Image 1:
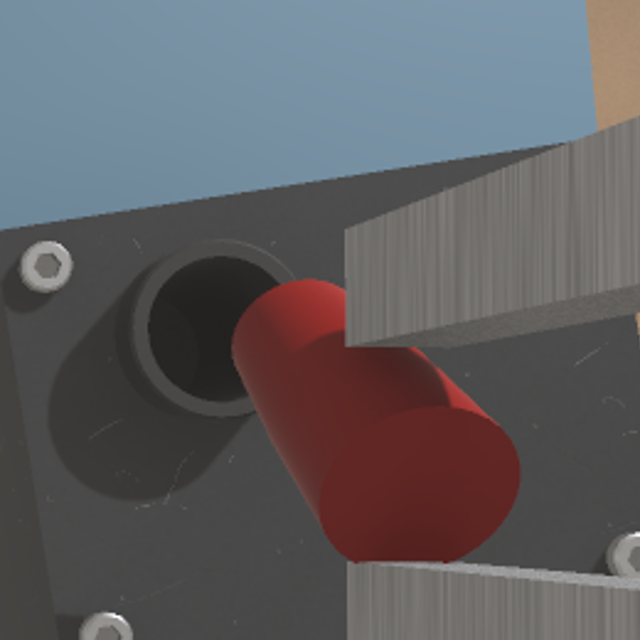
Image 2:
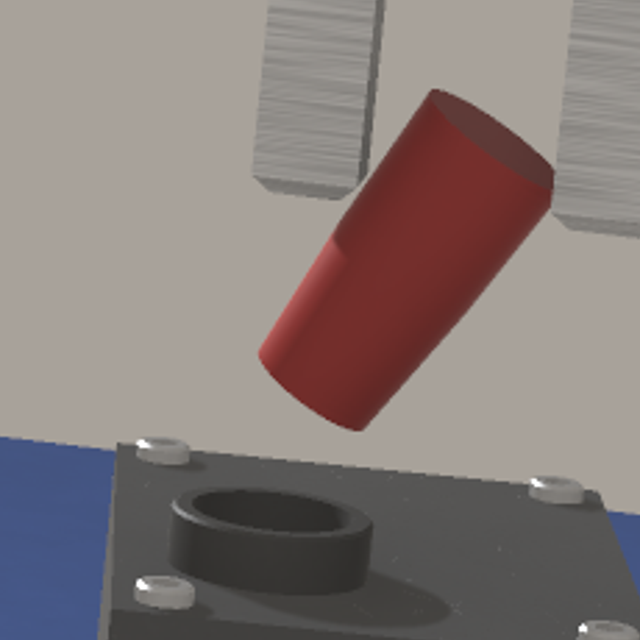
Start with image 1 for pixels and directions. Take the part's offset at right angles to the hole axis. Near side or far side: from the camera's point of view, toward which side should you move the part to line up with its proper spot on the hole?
Near side

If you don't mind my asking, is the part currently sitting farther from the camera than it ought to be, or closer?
farther

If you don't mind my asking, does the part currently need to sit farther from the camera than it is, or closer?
closer

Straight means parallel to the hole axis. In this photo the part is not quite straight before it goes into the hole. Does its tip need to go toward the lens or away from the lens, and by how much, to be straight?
Toward the lens, 10.5°

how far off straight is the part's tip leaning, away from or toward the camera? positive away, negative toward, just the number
+10.5°

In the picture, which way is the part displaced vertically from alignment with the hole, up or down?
Down

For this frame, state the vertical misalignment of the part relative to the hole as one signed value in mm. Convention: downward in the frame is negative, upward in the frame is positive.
-3.3 mm

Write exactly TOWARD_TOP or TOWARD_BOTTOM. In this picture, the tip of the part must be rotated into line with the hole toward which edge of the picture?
TOWARD_BOTTOM
